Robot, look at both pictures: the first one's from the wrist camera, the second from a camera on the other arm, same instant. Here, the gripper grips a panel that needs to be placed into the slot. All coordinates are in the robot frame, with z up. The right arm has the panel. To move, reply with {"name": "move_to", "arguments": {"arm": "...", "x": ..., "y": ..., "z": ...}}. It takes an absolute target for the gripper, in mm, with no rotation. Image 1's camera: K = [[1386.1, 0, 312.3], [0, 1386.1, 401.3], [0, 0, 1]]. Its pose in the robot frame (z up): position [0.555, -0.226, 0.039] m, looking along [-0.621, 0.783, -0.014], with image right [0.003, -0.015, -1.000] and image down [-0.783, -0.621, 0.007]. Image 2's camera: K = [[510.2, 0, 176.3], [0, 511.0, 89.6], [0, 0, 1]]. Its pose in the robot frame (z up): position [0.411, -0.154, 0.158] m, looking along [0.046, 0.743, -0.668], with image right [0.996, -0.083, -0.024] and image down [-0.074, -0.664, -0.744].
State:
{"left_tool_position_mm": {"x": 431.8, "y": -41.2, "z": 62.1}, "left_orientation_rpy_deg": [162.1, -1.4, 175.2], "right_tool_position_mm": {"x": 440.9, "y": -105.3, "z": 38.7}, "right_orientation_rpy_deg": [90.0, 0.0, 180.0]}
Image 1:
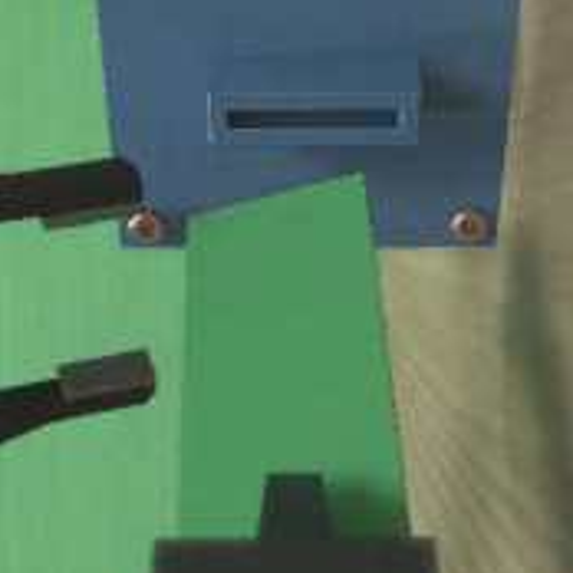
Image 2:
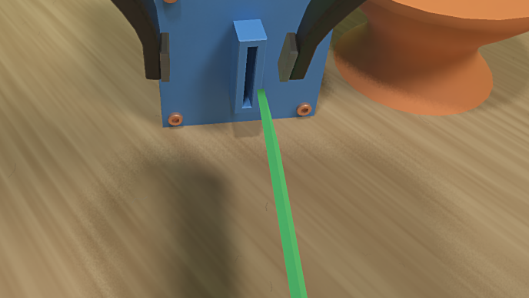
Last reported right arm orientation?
[90.0, 0.0, 180.0]
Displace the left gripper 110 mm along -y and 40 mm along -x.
{"name": "move_to", "arguments": {"arm": "left", "x": 391.8, "y": -151.2, "z": 62.1}}
